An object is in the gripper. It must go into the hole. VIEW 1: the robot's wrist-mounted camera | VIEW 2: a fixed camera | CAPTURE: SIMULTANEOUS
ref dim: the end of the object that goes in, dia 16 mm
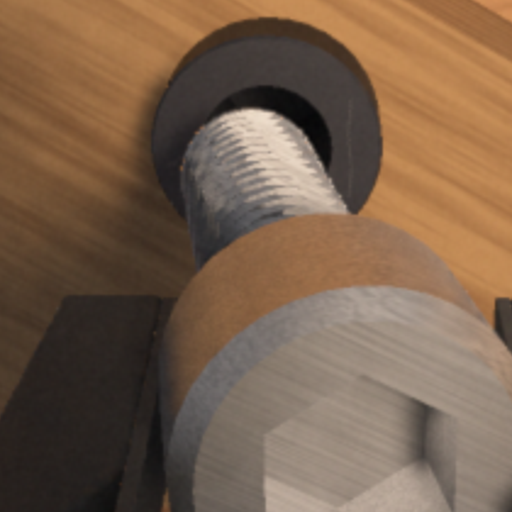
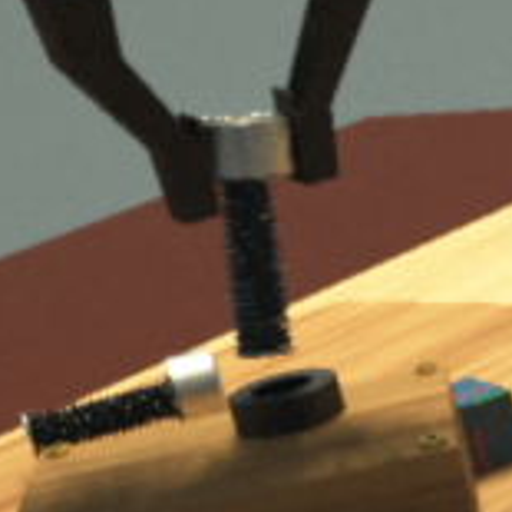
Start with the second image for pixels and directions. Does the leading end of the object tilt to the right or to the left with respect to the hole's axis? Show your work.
Leading end at (265, 354)
50 mm back along its center line: (241, 157)
If it were straight, that would be at (210, 164)
The difference has a component of 31.3 px to the right
At about 4.06 px/mm, that's 31.3 / 4.06 = 7.7 mm
Its tail end leans asin(7.7 / 50) = 9° that way, so its leading end points to the left
So: left
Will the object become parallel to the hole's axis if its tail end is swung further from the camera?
no
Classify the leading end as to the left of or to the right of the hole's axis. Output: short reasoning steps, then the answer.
Leading end at (265, 354), hole at (281, 385)
Gap along the axis ≈ 8.9 mm
Pushed straight in, it lands at (275, 387)
Its miss has a component of 6.9 px to the left
Scale that way ≈ 3.94 px/mm
Offset = 6.9 / 3.94 = 1.8 mm
So: left
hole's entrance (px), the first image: (266, 148)
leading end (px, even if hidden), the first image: (247, 171)
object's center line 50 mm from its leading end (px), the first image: (331, 395)
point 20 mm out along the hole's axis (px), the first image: (256, 215)
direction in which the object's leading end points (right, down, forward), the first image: [-0.14, -0.20, 0.97]
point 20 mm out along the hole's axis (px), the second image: (260, 311)
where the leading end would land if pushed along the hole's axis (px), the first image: (252, 144)
